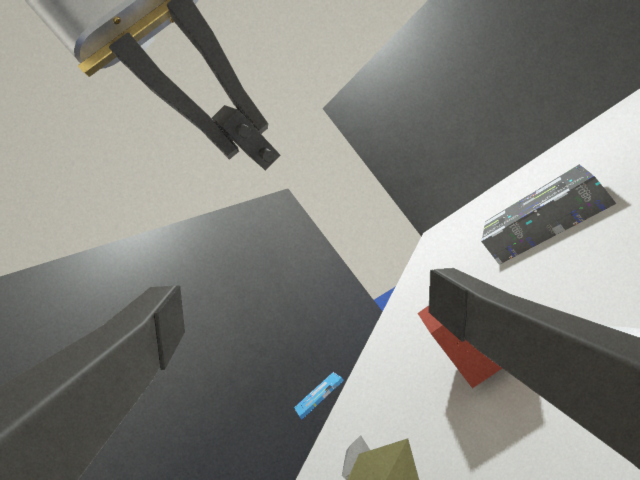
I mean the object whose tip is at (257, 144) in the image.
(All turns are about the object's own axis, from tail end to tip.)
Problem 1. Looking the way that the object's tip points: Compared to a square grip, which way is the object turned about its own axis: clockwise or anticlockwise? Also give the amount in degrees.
clockwise, 7°
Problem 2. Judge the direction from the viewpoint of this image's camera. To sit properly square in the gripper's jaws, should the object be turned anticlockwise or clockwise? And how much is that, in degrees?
clockwise, 7°
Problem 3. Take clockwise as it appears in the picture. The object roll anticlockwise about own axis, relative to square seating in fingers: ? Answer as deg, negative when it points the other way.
7
